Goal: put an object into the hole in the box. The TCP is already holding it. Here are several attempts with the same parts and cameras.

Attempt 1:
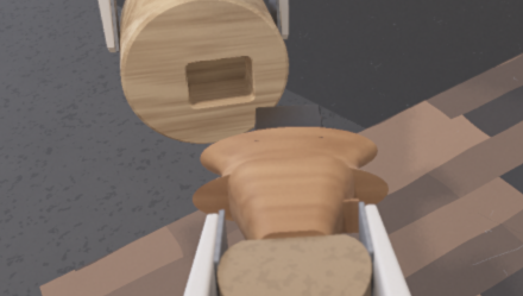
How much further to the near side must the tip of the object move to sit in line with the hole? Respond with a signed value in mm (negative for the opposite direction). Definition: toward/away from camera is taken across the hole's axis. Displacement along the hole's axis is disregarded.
+3.8
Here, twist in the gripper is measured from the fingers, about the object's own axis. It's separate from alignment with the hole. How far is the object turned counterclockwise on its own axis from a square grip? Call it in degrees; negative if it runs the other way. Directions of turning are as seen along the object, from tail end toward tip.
0.0
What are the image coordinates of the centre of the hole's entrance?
[220, 82]
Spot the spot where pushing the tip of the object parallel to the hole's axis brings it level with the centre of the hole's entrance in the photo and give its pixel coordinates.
[268, 77]

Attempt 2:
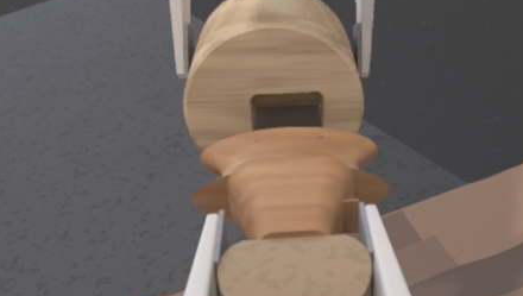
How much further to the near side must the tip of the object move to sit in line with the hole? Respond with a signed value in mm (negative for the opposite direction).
0.0
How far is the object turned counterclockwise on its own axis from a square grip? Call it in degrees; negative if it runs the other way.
0.0
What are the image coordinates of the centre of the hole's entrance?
[288, 118]
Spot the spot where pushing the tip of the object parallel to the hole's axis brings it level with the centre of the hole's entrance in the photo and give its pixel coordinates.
[288, 118]

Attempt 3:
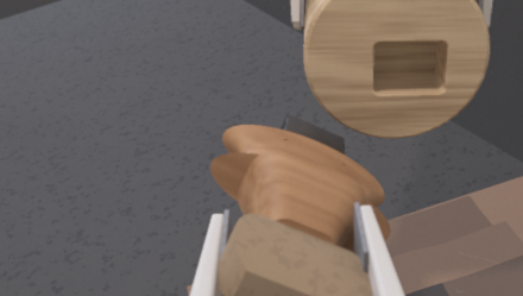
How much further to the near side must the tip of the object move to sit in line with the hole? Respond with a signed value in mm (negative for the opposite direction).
+17.1
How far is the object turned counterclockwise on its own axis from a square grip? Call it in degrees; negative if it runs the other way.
-26.1
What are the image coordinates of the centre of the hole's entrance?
[410, 68]
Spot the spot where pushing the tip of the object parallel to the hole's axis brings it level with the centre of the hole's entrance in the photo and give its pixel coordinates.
[307, 139]

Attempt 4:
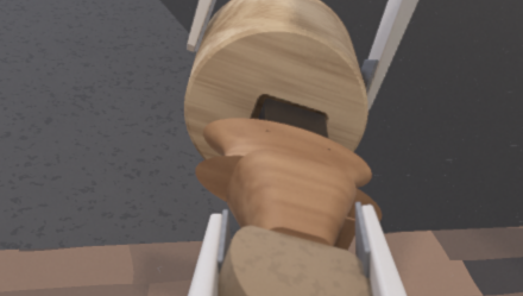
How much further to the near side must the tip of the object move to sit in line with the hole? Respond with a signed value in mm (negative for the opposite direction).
-0.8
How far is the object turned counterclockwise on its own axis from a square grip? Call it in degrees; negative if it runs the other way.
-22.0
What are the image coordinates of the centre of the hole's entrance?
[286, 127]
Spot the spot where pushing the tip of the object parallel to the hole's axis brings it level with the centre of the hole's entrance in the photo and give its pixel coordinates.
[288, 125]

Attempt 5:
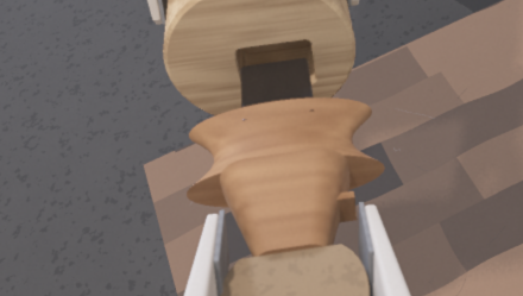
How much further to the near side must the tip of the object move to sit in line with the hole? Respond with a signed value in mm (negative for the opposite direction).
+0.2
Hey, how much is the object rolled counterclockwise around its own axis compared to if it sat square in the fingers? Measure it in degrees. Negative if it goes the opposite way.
+5.5
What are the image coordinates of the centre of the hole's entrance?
[276, 66]
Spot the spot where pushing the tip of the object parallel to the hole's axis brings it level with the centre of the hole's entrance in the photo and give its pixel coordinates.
[276, 67]
